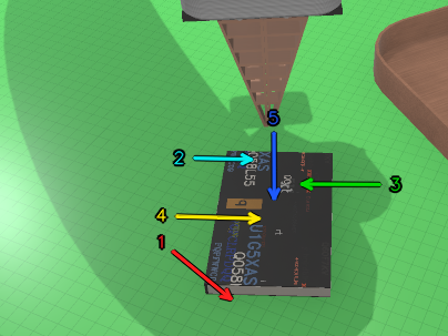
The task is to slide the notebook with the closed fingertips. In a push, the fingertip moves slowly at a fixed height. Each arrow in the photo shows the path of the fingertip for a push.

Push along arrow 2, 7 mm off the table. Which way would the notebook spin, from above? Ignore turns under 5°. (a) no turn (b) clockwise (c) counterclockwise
b
